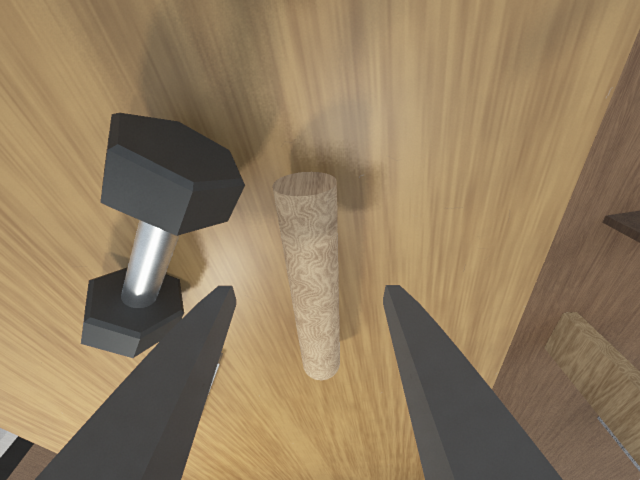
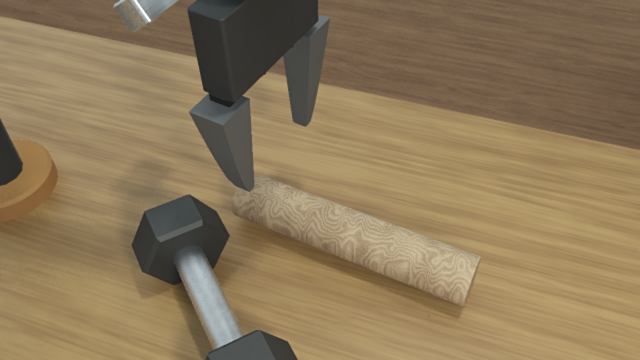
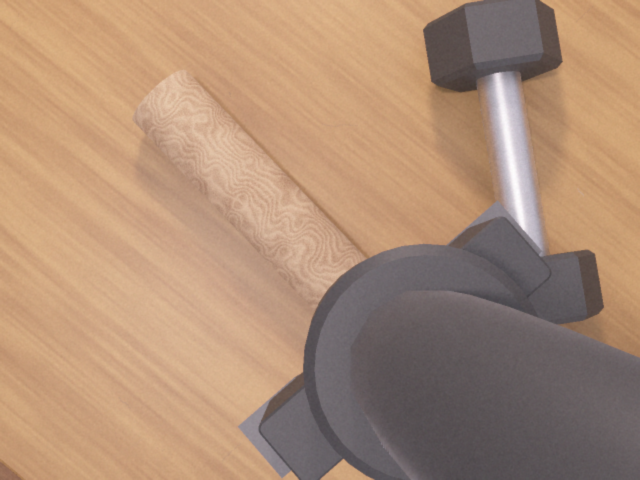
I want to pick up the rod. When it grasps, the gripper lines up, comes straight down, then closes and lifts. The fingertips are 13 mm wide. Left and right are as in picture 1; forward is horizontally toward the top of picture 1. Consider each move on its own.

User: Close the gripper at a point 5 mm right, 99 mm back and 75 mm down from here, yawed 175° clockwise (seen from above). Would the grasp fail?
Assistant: No.

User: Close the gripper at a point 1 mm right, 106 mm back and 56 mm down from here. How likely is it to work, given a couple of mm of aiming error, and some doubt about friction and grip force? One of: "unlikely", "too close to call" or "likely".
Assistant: too close to call

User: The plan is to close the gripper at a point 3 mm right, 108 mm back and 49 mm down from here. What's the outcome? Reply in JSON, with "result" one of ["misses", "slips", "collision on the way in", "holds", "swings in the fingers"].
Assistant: {"result": "slips"}

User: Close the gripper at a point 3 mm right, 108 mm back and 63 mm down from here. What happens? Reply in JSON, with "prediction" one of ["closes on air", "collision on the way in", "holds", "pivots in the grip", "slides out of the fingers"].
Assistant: {"prediction": "holds"}

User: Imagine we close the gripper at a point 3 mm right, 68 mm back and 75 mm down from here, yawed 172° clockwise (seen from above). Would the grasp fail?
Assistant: No.

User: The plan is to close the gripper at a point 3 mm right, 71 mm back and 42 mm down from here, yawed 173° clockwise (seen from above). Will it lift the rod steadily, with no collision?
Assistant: No

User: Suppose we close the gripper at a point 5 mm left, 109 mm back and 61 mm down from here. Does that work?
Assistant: Yes

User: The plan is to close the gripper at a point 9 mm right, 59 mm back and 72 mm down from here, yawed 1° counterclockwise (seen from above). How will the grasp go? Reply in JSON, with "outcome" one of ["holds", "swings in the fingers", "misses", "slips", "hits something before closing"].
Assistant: {"outcome": "holds"}

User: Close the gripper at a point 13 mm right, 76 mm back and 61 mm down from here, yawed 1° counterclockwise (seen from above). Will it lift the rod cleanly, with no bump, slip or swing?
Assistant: Yes.
